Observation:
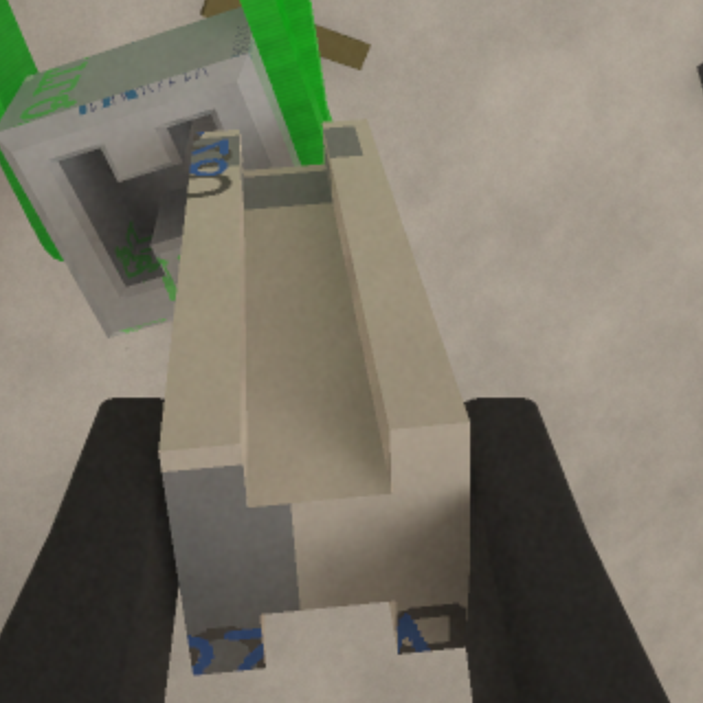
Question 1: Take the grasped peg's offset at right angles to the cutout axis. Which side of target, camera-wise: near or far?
Near.
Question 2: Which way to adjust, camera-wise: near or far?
Far.
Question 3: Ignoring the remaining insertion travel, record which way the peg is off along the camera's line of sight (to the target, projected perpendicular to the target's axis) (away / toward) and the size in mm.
Toward, 8 mm
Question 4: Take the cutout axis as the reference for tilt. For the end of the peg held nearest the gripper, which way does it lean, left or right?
right
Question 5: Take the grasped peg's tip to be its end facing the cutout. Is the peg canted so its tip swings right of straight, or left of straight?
Left
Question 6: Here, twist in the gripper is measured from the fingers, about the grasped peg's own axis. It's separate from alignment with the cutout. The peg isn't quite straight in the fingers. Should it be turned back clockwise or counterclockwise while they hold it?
It should be turned back clockwise, 3 degrees.
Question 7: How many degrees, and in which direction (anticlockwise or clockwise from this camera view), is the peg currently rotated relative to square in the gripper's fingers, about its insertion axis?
3°, anticlockwise
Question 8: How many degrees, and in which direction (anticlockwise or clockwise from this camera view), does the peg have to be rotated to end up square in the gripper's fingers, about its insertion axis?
3°, clockwise
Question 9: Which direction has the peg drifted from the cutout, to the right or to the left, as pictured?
It has drifted to the right.
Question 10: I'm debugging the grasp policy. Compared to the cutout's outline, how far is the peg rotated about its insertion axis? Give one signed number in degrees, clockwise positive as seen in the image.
16°
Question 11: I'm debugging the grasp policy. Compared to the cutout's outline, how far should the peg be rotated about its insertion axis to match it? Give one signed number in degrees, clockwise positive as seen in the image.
-16°
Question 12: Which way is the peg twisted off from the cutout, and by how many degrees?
Clockwise, 16°
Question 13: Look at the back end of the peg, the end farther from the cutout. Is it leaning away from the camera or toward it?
Toward it
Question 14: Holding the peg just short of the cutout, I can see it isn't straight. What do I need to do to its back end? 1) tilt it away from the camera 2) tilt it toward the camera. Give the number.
1
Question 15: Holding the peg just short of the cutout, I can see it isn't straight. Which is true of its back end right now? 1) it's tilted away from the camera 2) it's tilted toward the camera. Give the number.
2
